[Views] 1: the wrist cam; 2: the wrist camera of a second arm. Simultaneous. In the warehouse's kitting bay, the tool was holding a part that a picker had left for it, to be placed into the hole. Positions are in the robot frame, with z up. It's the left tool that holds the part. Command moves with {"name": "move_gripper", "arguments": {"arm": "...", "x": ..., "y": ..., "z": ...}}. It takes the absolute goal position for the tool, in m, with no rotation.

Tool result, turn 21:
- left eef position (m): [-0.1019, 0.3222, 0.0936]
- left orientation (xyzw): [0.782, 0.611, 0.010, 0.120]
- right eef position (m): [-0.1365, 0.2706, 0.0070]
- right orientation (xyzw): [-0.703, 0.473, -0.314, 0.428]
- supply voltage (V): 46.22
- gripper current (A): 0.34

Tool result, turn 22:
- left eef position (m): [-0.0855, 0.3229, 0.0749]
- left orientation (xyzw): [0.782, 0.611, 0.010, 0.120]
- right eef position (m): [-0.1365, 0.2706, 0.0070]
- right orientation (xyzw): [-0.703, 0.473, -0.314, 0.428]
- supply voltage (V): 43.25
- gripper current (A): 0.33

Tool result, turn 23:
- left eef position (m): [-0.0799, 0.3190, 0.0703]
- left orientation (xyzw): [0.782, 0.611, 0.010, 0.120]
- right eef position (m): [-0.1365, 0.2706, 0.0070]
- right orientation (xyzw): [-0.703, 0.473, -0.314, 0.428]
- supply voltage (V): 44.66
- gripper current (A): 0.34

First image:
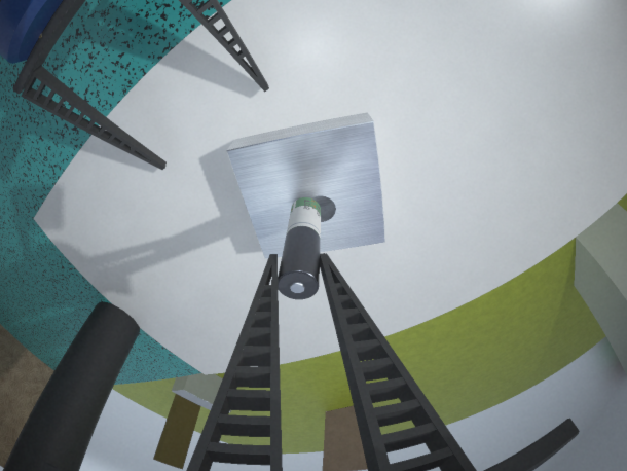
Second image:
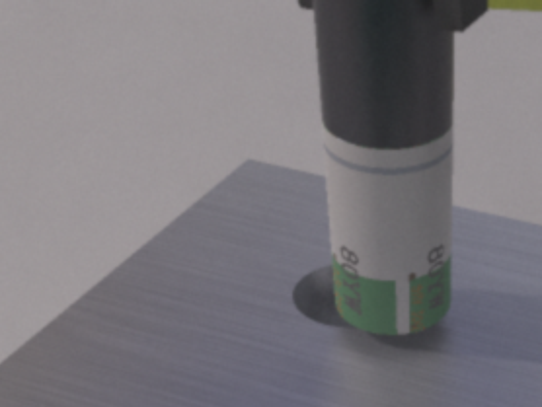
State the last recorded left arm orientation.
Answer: [0.782, 0.611, 0.010, 0.120]

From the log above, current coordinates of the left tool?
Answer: [-0.0799, 0.3190, 0.0703]

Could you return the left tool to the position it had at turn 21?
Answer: {"name": "move_gripper", "arguments": {"arm": "left", "x": -0.1019, "y": 0.3222, "z": 0.0936}}

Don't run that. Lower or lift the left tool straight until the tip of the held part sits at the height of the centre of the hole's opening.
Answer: {"name": "move_gripper", "arguments": {"arm": "left", "x": -0.0799, "y": 0.3190, "z": 0.0678}}
